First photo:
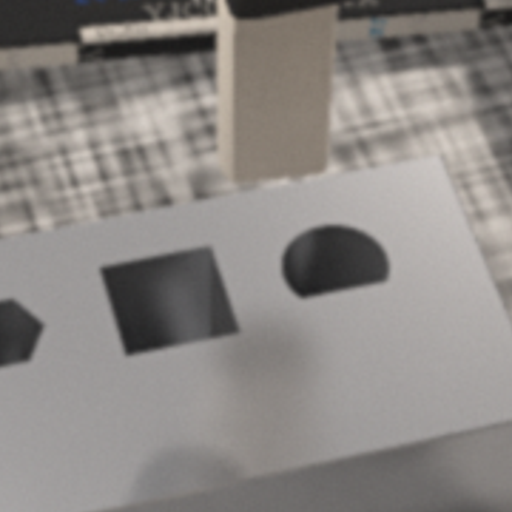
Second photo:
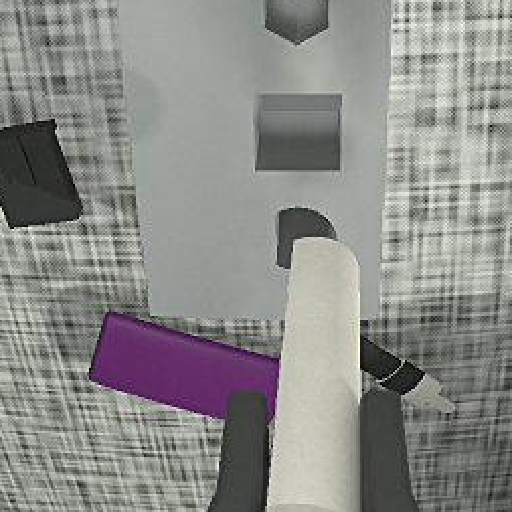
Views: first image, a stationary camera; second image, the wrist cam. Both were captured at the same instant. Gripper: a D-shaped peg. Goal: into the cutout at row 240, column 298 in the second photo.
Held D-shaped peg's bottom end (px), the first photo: (273, 154)
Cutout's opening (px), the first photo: (335, 266)
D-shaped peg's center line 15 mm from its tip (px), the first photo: (275, 76)
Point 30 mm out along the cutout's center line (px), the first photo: (345, 115)
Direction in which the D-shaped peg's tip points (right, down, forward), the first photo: [-0.04, 0.58, 0.82]
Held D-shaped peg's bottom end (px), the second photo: (315, 272)
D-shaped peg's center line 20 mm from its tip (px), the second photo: (310, 351)
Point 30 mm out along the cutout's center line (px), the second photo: (295, 343)
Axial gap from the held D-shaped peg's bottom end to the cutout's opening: 0.0215 m
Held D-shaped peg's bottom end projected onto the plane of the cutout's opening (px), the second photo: (315, 203)
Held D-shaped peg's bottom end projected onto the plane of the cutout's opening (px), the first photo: (269, 260)

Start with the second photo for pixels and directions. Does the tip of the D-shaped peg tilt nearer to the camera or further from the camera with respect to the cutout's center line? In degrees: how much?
1 deg further

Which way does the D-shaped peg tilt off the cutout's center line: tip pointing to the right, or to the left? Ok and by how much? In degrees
2 deg right

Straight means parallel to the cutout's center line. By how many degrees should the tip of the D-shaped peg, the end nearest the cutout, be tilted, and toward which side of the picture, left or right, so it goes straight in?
2° to the left

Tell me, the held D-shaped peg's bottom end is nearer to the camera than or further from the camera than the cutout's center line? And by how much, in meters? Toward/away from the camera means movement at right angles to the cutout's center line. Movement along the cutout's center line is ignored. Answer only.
0.0084 m nearer

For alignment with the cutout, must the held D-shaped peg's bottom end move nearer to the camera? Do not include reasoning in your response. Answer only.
No

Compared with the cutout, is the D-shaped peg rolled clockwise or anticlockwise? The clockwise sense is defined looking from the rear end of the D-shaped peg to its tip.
Clockwise

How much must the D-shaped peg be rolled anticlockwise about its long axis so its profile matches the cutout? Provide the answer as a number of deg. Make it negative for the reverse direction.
6
